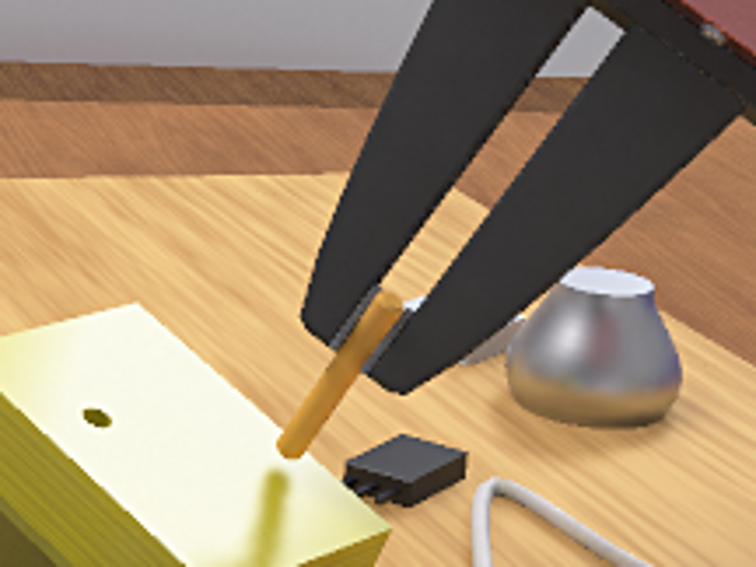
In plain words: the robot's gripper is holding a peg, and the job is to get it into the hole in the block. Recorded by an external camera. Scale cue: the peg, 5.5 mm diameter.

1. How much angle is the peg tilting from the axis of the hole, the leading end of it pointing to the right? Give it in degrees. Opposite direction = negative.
-8.0
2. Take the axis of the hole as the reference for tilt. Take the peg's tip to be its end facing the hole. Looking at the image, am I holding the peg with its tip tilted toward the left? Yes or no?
Yes
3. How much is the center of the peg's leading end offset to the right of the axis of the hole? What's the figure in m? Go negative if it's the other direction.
0.034
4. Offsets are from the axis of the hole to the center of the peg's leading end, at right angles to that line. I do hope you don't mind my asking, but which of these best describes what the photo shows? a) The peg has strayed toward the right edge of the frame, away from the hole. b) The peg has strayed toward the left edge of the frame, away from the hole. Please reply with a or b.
a
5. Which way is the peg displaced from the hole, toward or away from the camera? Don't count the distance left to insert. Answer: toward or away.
away
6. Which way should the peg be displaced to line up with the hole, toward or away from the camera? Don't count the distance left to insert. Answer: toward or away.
toward
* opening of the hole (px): (96, 417)
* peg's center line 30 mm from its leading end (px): (367, 336)
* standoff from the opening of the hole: 0.002 m
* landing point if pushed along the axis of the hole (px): (282, 462)
